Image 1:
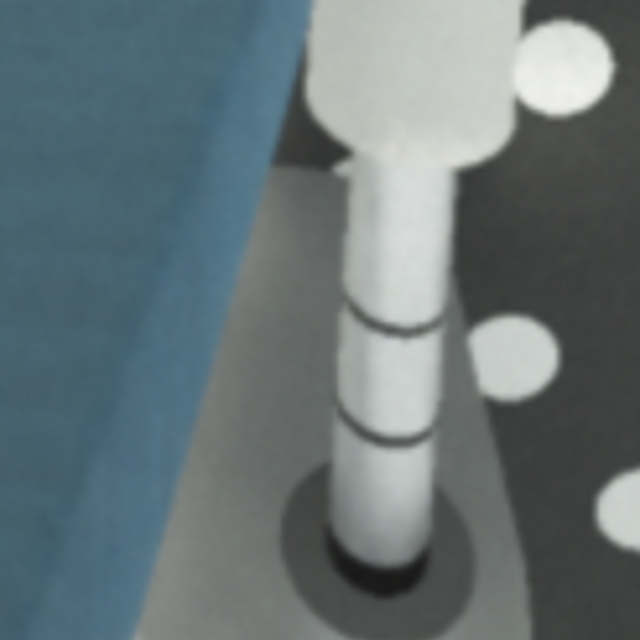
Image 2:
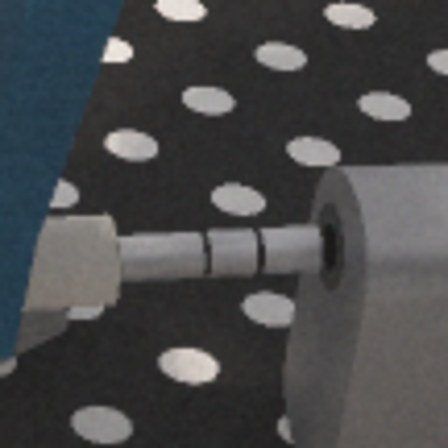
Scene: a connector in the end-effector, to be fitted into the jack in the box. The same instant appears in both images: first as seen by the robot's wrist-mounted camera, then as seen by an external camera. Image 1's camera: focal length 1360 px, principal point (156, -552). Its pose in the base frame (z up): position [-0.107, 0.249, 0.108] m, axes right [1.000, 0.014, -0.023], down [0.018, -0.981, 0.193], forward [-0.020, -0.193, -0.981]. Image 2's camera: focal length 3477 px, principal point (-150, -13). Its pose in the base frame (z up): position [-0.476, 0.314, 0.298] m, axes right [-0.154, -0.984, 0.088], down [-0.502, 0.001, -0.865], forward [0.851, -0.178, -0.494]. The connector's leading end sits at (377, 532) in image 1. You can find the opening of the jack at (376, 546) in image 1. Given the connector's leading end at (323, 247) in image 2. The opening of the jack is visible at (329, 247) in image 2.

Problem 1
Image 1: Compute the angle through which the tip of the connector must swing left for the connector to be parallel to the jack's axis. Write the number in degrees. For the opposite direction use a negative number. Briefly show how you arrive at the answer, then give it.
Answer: Tip at (377, 532)
30 mm back along its center line: (408, 101)
If it were straight, that would be at (399, 122)
The difference has a component of 7.4 px right
At about 16.78 px/mm, that's 7.4 / 16.78 = 0.4 mm
Its tail end leans asin(0.4 / 30) = 1° that way, so its tip points left
Answer: -1

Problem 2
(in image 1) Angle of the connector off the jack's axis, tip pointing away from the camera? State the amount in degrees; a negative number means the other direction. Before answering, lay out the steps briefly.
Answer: Tip at (377, 532)
30 mm back along its center line: (408, 101)
If it were straight, that would be at (399, 122)
The difference has a component of 22.7 px farther from the camera
At about 10.71 px/mm, that's 22.7 / 10.71 = 2.1 mm
Its tail end leans asin(2.1 / 30) = 4° that way, so its tip points closer to the camera
Answer: -4
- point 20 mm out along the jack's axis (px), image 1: (391, 279)
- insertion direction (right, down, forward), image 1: [-0.01, 0.98, 0.19]
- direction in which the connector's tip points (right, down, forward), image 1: [-0.04, 0.99, 0.13]
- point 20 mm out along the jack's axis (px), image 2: (190, 249)
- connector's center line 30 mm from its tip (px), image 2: (110, 259)
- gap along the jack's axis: 1.0 mm
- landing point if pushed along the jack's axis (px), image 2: (329, 247)
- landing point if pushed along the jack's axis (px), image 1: (376, 544)
